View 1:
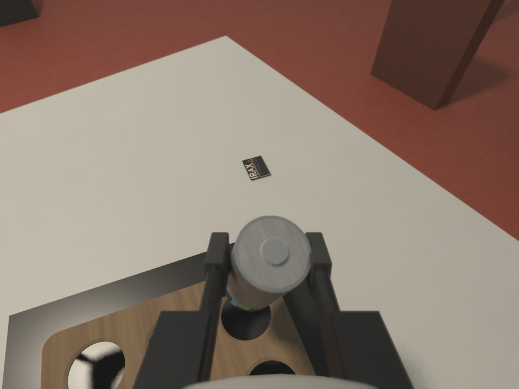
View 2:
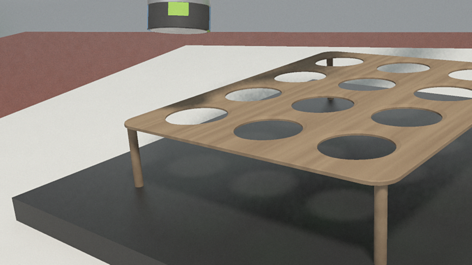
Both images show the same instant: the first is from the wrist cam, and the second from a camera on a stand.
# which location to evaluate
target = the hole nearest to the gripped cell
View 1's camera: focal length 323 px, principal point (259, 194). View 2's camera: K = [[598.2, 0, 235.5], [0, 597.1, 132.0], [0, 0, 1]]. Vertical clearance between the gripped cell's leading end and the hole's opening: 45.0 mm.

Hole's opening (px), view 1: (246, 313)
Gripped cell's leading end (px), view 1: (250, 281)
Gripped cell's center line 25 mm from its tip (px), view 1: (258, 271)
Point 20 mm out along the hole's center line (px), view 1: (245, 303)
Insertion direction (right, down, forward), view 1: [0.00, 0.62, 0.79]
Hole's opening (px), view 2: (196, 113)
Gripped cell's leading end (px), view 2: (178, 31)
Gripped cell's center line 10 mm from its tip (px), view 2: (179, 11)
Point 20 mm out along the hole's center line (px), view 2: (193, 77)
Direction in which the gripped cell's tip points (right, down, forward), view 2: [-0.02, 1.00, 0.06]
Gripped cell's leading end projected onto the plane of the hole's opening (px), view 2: (187, 113)
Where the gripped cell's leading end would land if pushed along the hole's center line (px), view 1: (252, 308)
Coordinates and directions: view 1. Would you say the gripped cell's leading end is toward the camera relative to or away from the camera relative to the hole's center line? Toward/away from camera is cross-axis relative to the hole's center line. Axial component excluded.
Away
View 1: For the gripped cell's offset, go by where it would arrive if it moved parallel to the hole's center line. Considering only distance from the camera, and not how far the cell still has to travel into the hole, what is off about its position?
It is too far from the camera
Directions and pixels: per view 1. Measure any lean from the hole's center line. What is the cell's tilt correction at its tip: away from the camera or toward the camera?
The tip needs 13° toward the camera.
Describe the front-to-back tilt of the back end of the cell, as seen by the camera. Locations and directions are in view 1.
Leaning toward the camera
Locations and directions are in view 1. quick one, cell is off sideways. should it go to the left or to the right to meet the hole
to the left
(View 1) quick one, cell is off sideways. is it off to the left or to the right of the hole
to the right
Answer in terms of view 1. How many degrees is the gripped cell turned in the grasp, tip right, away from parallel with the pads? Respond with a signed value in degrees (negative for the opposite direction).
-10
